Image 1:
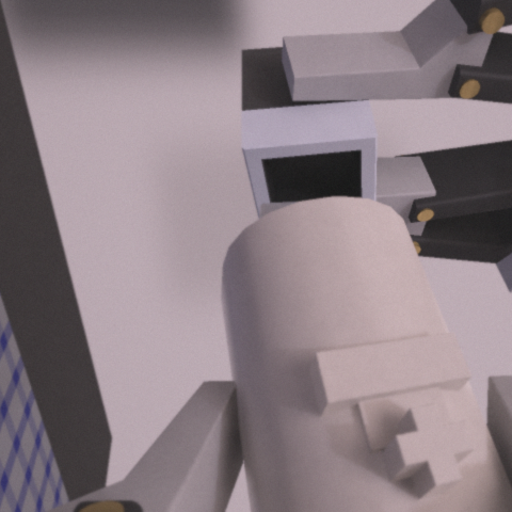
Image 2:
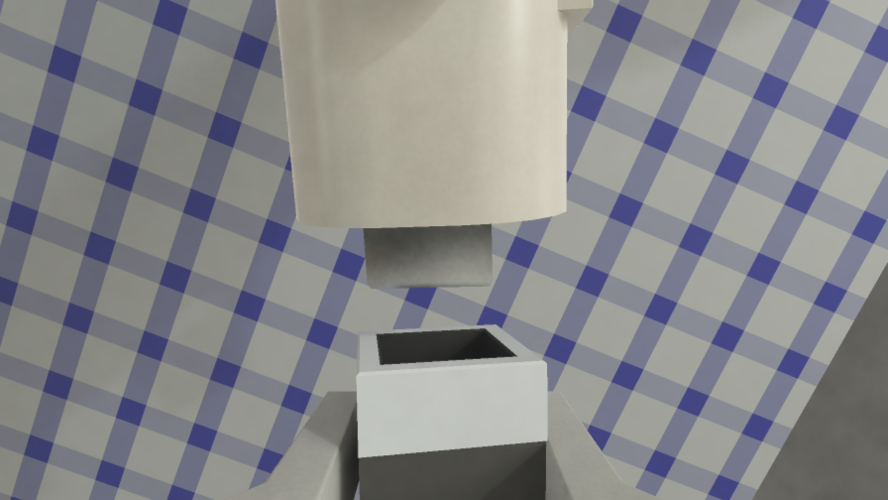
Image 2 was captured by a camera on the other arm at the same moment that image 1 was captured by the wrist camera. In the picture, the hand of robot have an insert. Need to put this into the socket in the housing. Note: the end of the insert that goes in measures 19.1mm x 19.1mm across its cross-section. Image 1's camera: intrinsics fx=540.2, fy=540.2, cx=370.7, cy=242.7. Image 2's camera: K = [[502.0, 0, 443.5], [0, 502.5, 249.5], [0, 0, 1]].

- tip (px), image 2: [435, 273]
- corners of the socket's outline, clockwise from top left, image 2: [378, 334], [483, 328], [514, 356], [382, 364]
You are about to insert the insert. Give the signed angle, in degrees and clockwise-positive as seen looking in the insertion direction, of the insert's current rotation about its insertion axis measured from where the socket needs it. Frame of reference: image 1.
+13°
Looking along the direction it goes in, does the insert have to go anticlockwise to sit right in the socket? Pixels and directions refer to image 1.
Yes
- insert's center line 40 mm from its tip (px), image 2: [423, 22]
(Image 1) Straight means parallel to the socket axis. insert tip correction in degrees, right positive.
8
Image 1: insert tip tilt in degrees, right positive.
-8
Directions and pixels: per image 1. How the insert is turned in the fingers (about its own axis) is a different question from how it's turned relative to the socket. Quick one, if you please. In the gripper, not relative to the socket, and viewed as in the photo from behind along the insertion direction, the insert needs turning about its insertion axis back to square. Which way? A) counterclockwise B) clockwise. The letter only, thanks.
A
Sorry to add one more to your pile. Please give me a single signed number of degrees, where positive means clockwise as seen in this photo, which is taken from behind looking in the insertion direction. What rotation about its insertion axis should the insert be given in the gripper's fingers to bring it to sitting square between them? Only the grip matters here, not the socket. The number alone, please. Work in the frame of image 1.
-14
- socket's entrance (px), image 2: [439, 344]
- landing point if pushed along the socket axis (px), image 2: [436, 339]
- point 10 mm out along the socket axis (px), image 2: [438, 283]
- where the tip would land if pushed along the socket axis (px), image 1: [299, 191]
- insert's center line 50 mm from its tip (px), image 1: [369, 485]
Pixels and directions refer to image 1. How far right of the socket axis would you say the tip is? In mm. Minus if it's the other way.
-3.5
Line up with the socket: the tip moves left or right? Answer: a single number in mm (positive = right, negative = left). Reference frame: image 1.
3.5
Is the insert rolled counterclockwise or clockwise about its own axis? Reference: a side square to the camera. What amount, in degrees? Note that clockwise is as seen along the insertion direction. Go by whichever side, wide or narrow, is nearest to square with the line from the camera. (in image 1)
clockwise, 17 degrees
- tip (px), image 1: [302, 231]
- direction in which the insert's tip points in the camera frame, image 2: [0.04, 0.98, 0.19]
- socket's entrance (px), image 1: [315, 189]
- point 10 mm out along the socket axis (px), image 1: [319, 224]
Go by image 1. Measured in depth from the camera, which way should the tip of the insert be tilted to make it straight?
Away from the camera
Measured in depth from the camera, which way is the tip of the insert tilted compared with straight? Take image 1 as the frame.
Toward the camera
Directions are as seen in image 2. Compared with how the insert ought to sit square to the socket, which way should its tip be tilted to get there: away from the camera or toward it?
Toward it
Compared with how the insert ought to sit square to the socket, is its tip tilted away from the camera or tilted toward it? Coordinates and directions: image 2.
Away from the camera
